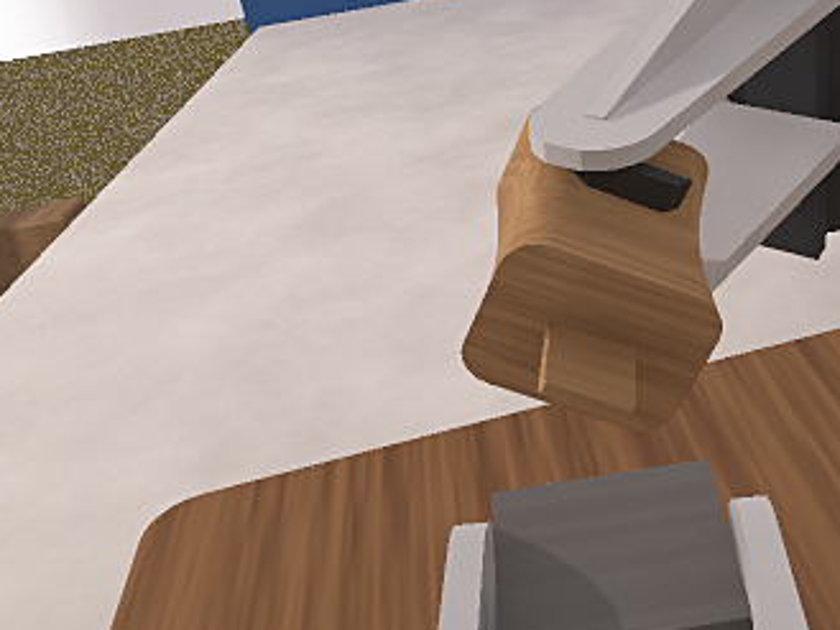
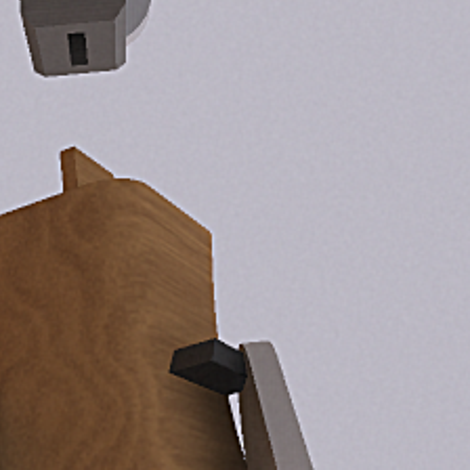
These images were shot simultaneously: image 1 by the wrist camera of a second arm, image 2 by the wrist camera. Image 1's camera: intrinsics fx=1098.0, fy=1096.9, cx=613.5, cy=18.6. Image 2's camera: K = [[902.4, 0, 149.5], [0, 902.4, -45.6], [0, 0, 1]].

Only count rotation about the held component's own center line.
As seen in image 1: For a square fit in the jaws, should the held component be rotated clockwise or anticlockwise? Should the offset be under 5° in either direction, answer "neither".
Anticlockwise
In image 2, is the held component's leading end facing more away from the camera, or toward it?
Away
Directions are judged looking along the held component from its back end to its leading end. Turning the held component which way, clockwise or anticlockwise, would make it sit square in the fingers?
Clockwise
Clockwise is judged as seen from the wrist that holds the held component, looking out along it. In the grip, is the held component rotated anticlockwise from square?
Yes
